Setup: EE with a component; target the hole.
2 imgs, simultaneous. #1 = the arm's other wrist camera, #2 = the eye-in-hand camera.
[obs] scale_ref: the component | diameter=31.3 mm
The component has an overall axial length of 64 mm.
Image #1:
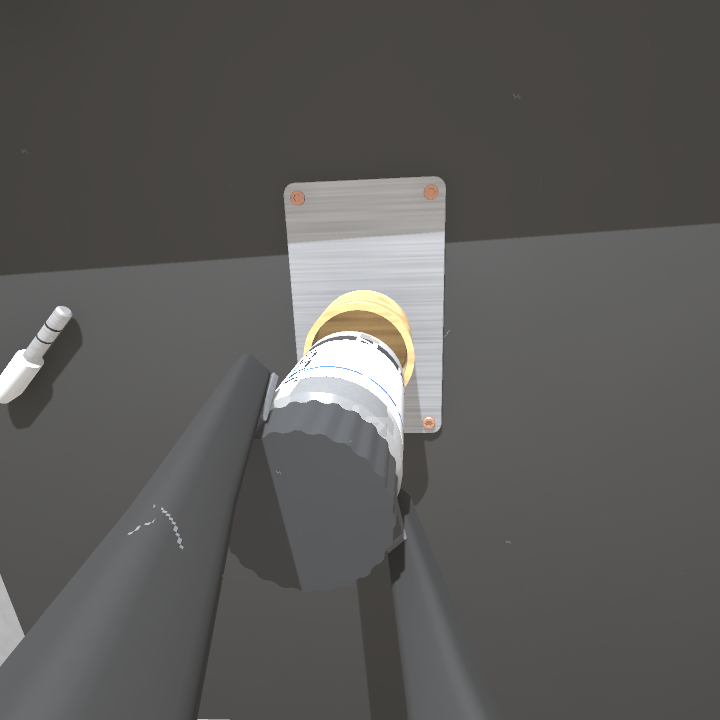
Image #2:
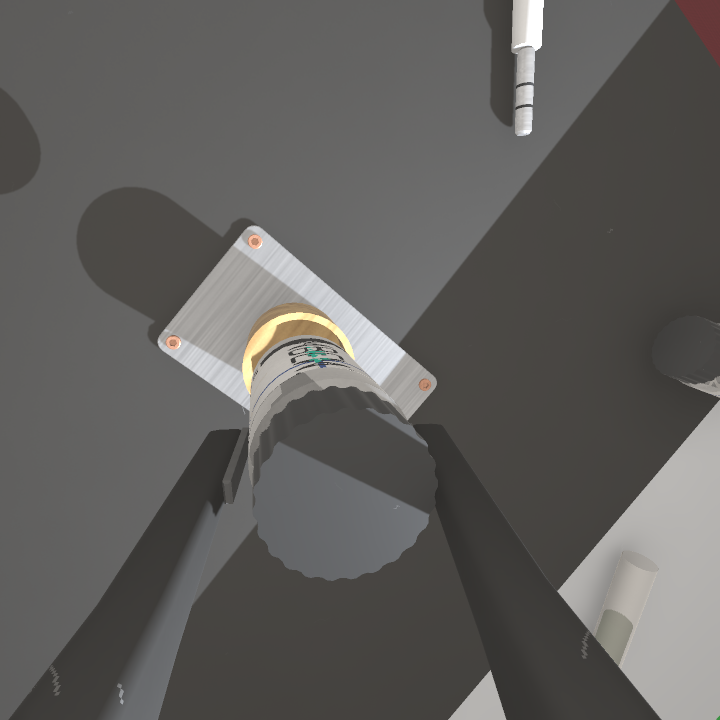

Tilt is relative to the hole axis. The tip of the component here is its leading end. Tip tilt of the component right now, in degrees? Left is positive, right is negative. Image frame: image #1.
-1.9°
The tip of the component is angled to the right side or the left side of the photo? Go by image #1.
It is angled to the right side.
